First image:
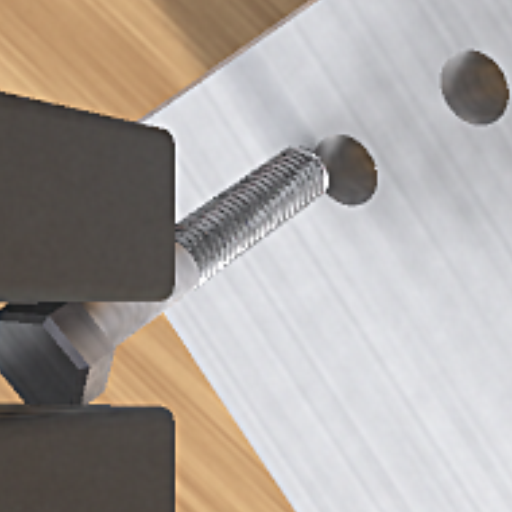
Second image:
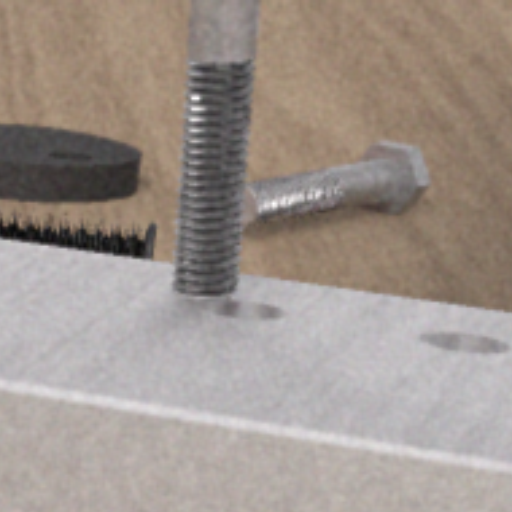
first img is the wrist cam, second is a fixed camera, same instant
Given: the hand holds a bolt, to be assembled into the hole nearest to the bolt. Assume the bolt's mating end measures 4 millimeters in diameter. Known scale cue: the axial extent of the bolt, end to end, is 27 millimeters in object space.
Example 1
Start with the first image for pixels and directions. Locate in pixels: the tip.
[304, 171]
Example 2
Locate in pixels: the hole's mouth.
[345, 170]
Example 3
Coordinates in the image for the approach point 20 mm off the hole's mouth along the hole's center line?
[145, 267]
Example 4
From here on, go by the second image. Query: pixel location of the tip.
[204, 292]
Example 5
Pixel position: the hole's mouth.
[243, 309]
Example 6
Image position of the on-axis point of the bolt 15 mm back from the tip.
[222, 43]
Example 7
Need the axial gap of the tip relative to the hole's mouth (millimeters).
0 mm
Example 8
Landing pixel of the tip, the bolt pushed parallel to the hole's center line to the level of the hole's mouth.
[203, 298]
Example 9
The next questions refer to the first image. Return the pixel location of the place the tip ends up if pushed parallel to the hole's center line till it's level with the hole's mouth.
[307, 169]
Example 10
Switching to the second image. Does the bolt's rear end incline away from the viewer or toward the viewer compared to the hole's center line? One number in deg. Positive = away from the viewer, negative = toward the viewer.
-6
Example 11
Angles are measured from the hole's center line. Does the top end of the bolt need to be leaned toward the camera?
No
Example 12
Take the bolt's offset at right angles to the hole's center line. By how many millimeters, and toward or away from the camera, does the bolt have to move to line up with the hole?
2 mm toward the camera.
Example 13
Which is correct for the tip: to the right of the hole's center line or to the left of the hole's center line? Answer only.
left
